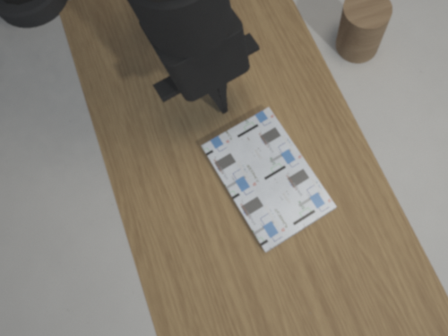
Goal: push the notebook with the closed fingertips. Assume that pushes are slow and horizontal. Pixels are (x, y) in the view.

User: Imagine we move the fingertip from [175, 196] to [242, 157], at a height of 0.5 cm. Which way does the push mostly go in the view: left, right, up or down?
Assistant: right

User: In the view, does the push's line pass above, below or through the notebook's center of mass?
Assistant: Above it

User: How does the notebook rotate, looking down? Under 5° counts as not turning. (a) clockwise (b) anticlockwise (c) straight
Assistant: a
